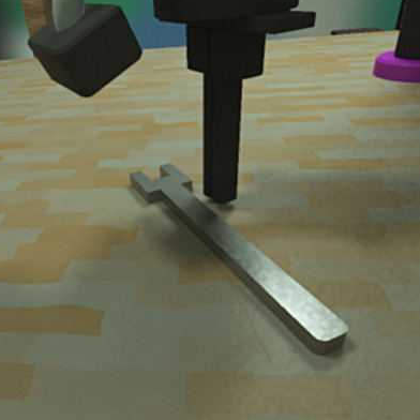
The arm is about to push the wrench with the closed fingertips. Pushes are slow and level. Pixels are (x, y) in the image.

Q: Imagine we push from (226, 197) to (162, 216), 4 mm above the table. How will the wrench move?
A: It slides, and turns counterclockwise by about 20° (seen from above).
